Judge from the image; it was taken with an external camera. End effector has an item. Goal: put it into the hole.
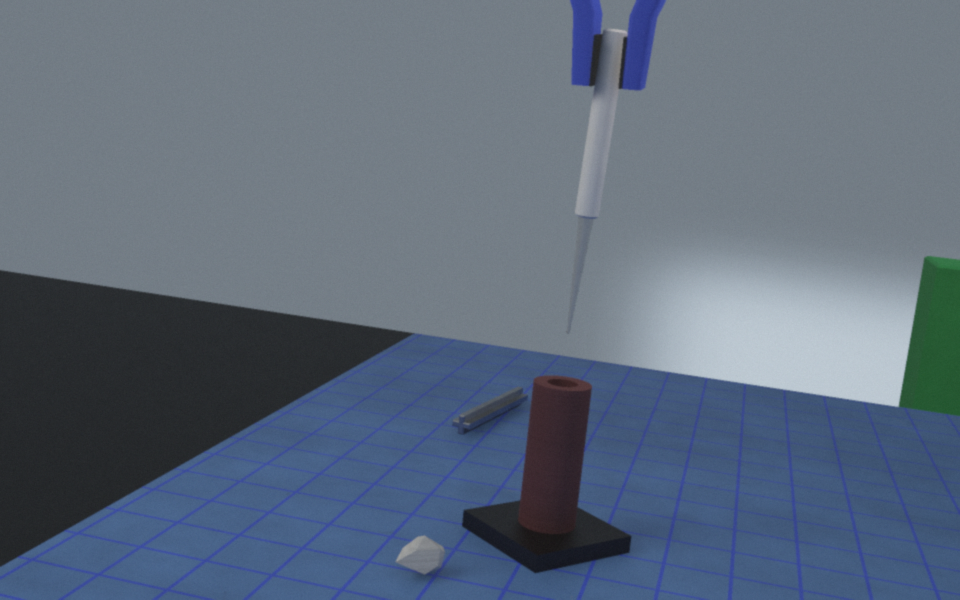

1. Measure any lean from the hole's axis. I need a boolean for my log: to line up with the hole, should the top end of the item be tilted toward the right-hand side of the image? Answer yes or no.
no
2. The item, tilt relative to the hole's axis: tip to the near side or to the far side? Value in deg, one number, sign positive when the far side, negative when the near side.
3
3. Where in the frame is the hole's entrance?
[562, 383]
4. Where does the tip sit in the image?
[568, 333]
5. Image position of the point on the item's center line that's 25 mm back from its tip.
[576, 278]
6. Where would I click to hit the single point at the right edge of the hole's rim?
[578, 384]
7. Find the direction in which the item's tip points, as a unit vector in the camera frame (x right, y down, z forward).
[-0.13, 0.96, 0.23]
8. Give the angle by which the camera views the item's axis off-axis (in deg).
76
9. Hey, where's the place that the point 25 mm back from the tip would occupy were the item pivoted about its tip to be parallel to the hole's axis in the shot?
[574, 278]
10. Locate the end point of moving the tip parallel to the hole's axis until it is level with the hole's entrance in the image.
[562, 382]
